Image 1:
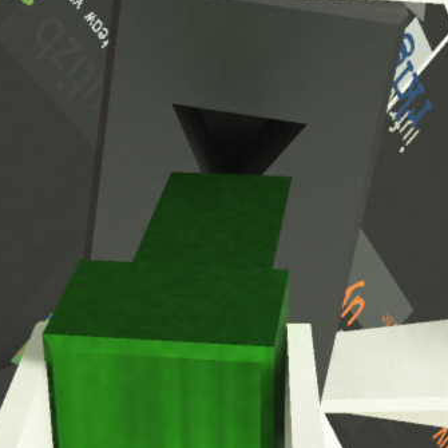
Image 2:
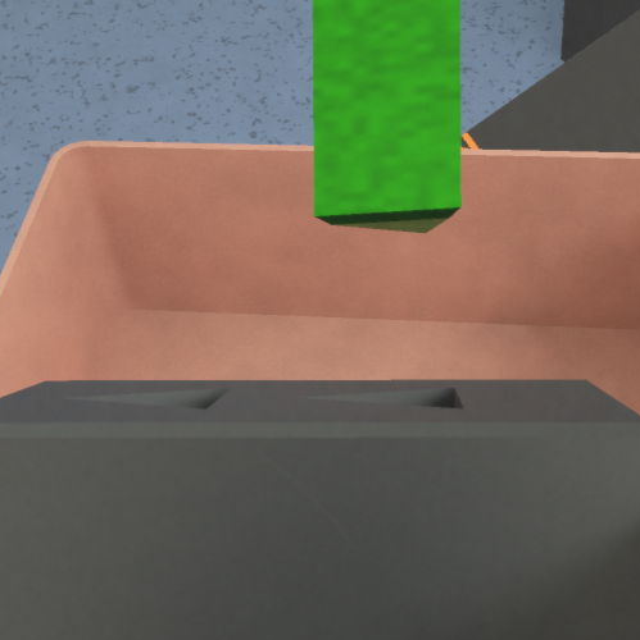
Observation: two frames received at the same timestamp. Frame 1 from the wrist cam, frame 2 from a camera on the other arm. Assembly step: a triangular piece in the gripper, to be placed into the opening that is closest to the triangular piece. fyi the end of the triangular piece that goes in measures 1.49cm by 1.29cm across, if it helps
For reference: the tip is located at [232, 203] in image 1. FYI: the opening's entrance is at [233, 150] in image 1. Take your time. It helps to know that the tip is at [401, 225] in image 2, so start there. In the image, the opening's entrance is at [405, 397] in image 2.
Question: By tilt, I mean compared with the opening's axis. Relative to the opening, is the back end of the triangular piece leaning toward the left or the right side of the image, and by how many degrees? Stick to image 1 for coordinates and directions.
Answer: Toward the left side, 6 degrees

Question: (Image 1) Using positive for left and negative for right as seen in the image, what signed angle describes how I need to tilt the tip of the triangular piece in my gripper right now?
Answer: 6°

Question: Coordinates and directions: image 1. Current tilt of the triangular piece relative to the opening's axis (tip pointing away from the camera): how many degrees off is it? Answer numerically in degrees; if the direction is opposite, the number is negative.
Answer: 0

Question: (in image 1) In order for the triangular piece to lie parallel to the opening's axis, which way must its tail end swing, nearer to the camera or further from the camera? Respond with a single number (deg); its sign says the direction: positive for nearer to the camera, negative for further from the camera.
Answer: 0

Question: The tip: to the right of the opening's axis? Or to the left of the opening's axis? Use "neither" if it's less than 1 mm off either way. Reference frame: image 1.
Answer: neither

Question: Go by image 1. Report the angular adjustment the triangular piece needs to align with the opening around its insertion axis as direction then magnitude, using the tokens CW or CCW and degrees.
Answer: CW 9

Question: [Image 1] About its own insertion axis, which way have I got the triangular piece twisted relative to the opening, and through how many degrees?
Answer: Counterclockwise, through 9 degrees.
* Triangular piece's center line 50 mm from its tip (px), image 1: [165, 422]
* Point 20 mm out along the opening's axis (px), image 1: [230, 211]
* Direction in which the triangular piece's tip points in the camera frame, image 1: [0.15, -0.46, 0.87]
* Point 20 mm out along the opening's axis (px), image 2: [405, 193]
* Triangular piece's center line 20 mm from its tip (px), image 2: [400, 19]
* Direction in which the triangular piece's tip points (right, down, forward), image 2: [0.01, 1.00, 0.00]
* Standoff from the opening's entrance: 16.8 mm
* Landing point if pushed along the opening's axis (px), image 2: [402, 397]
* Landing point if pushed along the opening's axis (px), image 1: [234, 152]

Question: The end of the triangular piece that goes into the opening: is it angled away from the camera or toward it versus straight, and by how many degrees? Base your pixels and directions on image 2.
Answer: Toward the camera, 6°
